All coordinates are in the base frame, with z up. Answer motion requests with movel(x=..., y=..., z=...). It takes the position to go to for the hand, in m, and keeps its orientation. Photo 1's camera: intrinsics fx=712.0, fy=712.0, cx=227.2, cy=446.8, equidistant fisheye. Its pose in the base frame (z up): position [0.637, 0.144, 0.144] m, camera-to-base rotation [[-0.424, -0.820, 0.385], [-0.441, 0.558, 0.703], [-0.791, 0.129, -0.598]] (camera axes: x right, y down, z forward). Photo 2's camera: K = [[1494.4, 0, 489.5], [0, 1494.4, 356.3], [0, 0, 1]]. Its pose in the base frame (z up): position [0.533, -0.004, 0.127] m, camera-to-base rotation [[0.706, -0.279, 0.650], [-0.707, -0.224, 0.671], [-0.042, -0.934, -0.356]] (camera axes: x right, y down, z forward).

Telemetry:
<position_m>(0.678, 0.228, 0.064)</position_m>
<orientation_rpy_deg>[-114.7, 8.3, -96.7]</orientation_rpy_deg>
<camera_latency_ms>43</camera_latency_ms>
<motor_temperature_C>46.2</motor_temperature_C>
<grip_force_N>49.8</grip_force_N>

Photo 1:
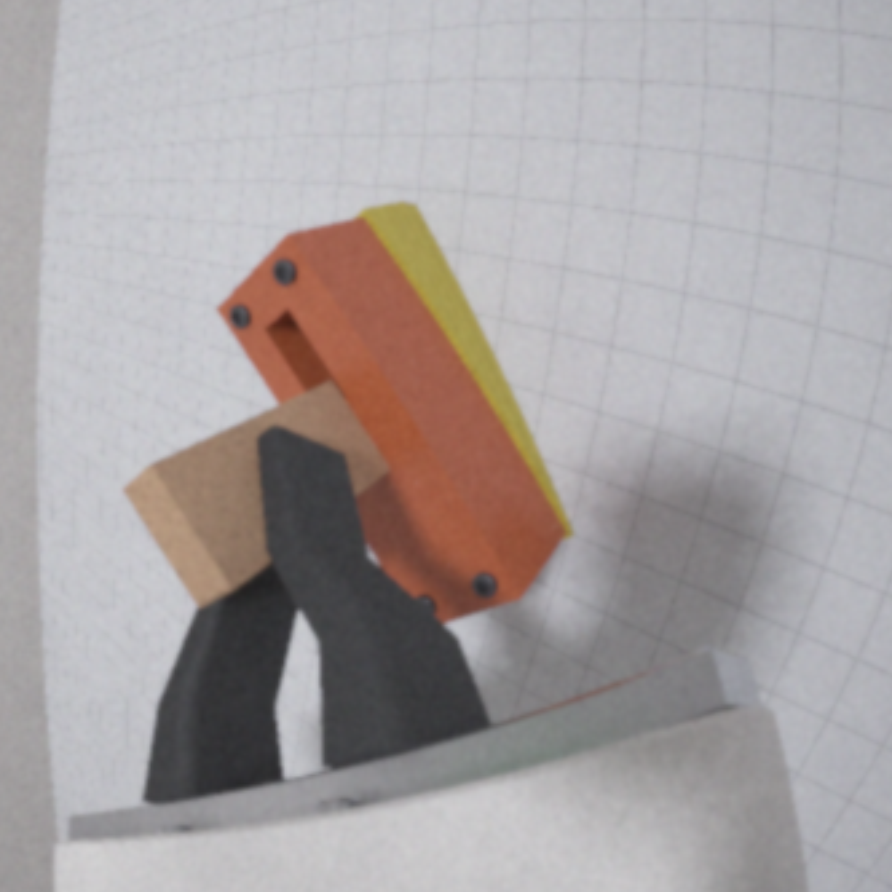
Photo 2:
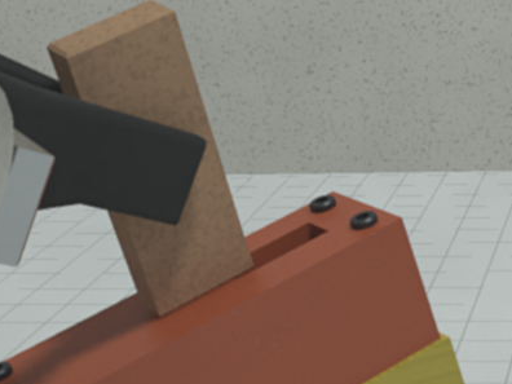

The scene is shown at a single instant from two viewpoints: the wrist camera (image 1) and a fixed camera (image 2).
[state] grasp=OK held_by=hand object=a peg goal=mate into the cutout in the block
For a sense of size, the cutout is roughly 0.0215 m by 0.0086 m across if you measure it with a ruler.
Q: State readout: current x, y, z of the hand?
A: (0.678, 0.228, 0.064)
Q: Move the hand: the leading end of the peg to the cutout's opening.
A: movel(x=0.694, y=0.225, z=0.068)
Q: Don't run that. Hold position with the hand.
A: movel(x=0.678, y=0.228, z=0.064)
